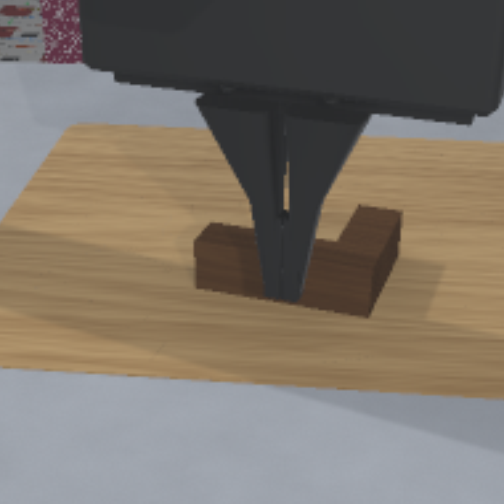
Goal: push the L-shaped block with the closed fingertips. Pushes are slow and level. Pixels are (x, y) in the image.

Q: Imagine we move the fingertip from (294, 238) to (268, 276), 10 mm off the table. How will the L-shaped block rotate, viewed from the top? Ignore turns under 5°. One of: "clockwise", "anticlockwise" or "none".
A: anticlockwise
